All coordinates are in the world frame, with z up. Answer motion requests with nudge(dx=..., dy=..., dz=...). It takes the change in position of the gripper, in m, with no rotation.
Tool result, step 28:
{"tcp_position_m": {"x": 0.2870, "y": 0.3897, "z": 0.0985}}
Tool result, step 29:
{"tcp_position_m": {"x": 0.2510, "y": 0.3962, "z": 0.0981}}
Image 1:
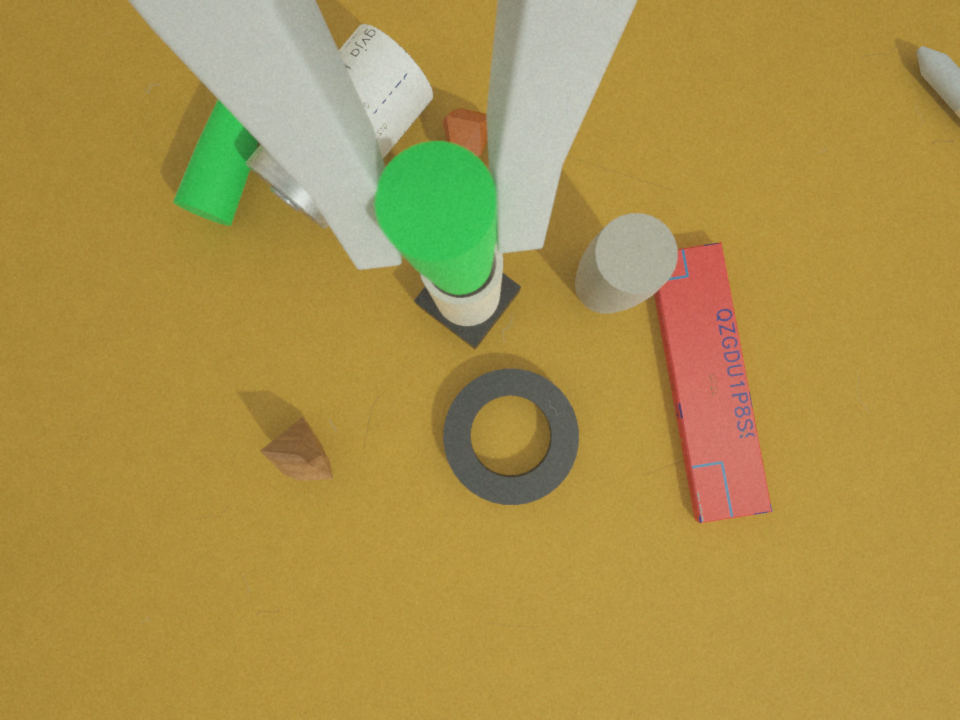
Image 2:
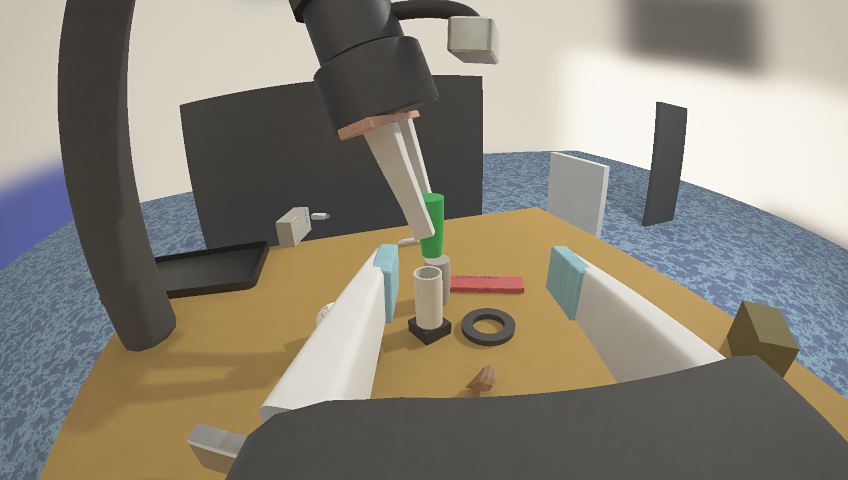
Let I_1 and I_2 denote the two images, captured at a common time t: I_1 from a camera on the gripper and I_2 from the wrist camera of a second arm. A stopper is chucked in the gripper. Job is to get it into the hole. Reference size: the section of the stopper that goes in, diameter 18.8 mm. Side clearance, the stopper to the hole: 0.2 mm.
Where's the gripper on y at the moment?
0.3962 m
